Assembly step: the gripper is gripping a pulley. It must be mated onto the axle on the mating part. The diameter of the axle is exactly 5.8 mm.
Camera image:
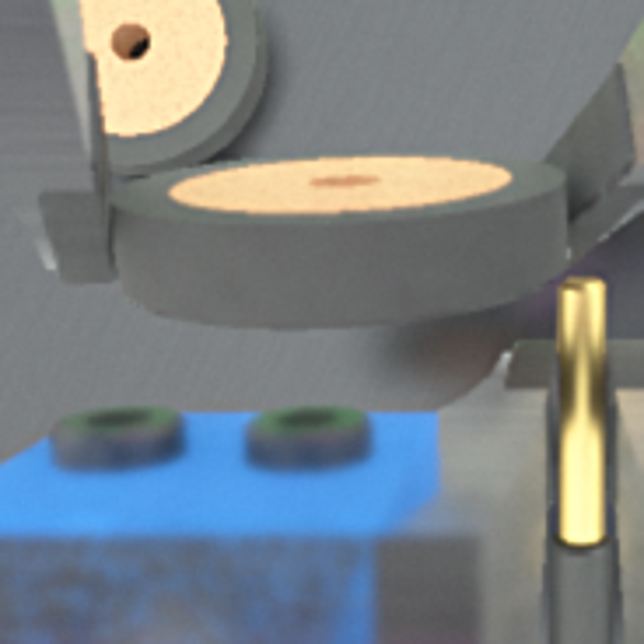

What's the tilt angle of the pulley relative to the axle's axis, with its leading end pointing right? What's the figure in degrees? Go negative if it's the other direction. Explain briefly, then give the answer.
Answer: Leading end at (350, 271)
10 mm back along its center line: (344, 182)
If it were straight, that would be at (347, 182)
The difference has a component of 2.3 px left
At about 9.26 px/mm, that's 2.3 / 9.26 = 0.2 mm
Its rear end leans asin(0.2 / 10) = 1° that way, so its leading end points right
=> 1
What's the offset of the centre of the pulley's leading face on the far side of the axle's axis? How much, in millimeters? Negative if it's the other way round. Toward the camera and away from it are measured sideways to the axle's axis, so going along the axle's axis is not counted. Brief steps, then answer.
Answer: Leading end at (350, 271), axle at (582, 280)
Gap along the axis ≈ 3.8 mm
Pushed straight on, it lands at (352, 305)
Its miss has a component of 20.8 px closer to the camera
Scale that way ≈ 1.78 px/mm
Offset = 20.8 / 1.78 = 11.7 mm
=> -11.7
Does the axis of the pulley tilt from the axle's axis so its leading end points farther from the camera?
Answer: Yes
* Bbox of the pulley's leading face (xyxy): [121, 228, 566, 332]
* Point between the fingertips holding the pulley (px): (330, 232)
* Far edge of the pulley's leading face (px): (367, 229)
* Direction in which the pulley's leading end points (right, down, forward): [0.02, 0.96, 0.27]
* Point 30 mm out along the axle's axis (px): (583, 30)
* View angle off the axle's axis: 78°
